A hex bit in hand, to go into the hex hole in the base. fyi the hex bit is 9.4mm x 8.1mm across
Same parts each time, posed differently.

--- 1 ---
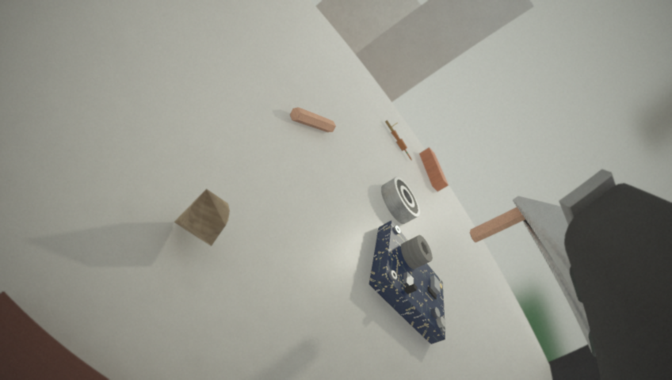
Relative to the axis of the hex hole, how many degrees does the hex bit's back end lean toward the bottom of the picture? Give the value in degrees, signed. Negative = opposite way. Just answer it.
3

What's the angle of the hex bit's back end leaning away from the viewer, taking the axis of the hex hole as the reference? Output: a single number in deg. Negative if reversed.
-4
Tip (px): [472, 236]

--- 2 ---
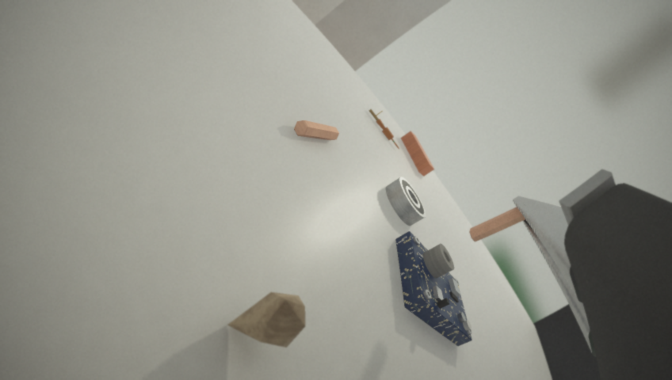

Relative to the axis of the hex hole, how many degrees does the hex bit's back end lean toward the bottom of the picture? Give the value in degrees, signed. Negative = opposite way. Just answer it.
6

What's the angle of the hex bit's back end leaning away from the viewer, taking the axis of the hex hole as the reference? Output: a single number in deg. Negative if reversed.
-8
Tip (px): [471, 235]

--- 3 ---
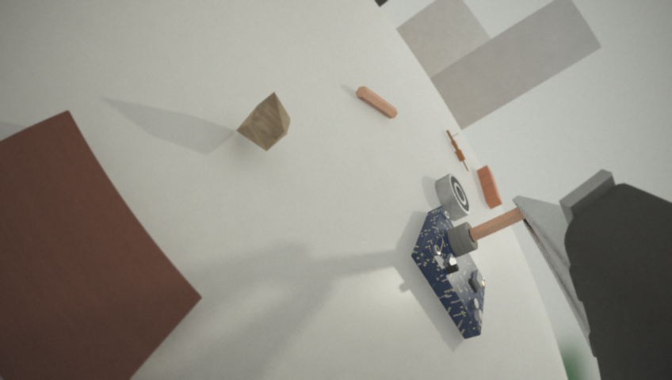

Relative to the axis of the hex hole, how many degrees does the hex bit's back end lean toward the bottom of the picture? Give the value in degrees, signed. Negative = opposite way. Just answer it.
0

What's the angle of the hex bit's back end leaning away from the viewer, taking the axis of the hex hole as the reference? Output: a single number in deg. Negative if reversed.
0
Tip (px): [471, 235]

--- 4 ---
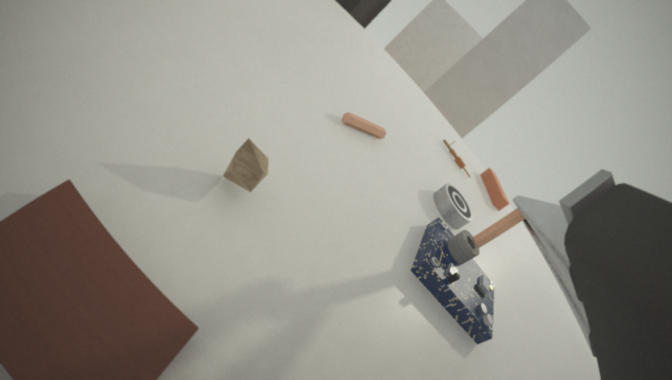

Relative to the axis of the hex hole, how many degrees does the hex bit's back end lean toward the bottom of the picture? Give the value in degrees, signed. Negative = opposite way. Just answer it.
0

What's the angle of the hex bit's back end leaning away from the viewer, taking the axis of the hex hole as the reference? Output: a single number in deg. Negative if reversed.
0
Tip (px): [476, 242]

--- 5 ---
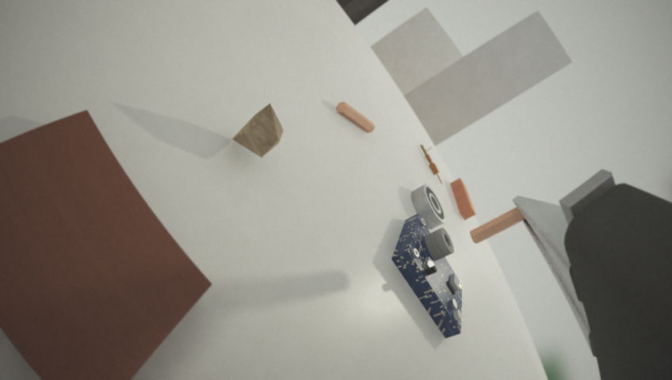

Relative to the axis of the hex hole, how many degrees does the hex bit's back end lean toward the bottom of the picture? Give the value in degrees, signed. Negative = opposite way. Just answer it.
0

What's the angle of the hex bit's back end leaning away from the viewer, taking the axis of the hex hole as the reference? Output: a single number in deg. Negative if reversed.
0
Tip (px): [472, 237]

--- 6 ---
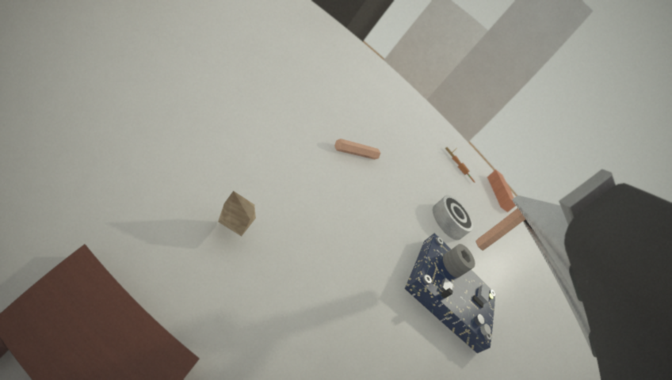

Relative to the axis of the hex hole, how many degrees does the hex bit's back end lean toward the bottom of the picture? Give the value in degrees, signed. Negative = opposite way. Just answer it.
0

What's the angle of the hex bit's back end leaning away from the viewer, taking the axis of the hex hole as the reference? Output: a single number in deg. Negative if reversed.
0
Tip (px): [479, 245]

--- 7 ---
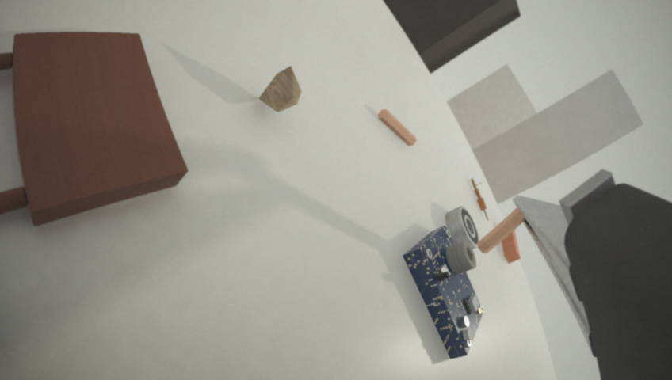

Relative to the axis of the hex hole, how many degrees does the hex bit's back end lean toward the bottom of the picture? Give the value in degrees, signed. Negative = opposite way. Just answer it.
-17

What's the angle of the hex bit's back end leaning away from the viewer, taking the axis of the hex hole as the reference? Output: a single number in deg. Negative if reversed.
-5
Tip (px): [481, 248]

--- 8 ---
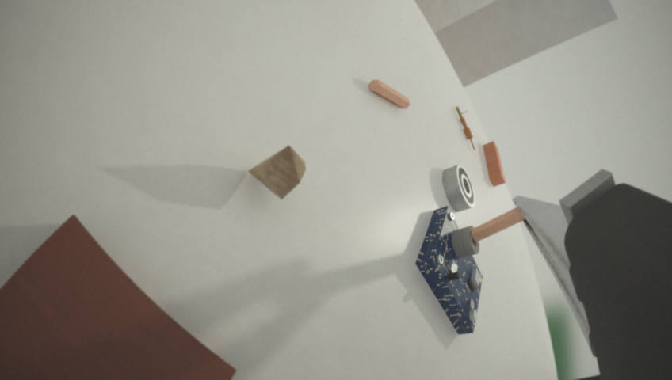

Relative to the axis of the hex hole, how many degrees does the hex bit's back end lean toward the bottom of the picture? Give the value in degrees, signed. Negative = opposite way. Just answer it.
-9

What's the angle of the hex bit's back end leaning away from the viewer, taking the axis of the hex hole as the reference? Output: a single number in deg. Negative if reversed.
-6
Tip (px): [473, 235]
